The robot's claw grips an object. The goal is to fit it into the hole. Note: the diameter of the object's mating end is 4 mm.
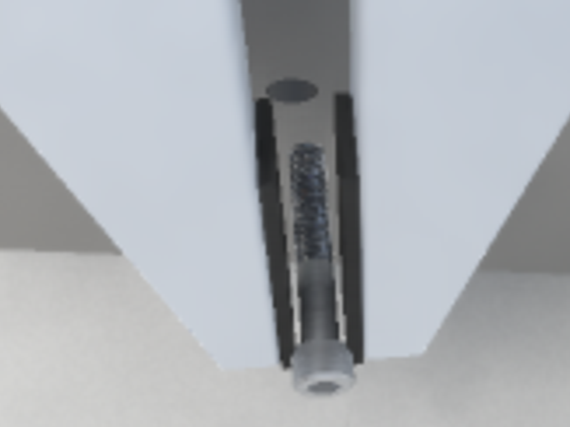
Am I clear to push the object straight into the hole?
Not yet. Swing the object's back end 3.9 degrees left and 4.0 degrees to the far side, pivoting on its tip. Shift the object 0.002 m left and 0.005 m to the near side. Then guide it straight in.
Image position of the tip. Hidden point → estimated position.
(306, 151)
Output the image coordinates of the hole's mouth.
(291, 91)
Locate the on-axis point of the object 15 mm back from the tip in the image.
(315, 278)
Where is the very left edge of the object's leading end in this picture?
(287, 152)
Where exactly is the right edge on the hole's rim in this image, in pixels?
(317, 91)
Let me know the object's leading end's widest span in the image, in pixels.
37 px
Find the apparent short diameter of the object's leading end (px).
18 px
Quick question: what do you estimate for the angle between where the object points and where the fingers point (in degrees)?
90.0 degrees
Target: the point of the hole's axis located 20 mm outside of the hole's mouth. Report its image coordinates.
(290, 269)
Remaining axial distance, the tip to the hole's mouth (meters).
0.004 m
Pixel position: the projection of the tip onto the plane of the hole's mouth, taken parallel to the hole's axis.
(306, 113)
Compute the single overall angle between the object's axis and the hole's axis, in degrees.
5.6 degrees
